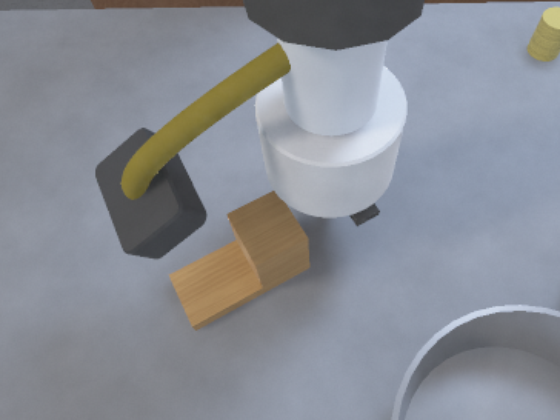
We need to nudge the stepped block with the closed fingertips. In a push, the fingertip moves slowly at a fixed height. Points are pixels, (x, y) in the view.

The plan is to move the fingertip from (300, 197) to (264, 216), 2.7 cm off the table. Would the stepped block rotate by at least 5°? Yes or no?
Yes

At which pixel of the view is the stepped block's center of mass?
(257, 252)

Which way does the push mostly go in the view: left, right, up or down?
left
